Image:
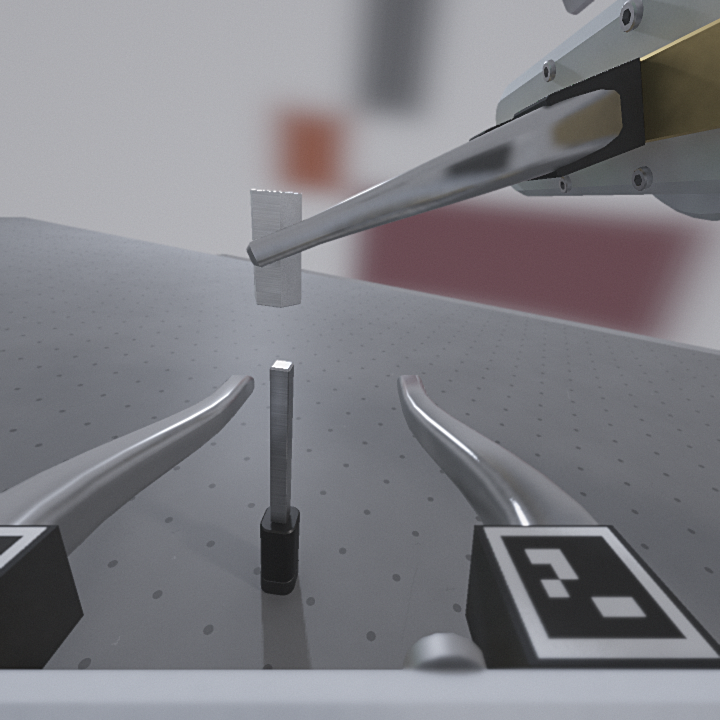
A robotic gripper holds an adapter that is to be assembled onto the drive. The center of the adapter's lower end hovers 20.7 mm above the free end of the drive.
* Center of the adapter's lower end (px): [277, 301]
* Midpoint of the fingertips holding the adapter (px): [260, 251]
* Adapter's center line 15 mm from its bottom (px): [276, 249]
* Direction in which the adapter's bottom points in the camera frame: [-0.08, 0.91, 0.40]
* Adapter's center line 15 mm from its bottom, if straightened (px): [278, 249]
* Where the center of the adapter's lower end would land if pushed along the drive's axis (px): [277, 364]
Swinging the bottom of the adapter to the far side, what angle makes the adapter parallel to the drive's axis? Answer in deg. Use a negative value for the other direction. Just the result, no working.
-0.4
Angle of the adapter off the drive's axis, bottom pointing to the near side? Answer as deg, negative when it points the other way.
-0.4
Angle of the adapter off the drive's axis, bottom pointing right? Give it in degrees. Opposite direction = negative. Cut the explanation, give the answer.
1.3
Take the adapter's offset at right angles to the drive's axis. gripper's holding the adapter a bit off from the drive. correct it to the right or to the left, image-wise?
to the right
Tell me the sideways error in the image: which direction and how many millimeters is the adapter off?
Left, 1.5 mm
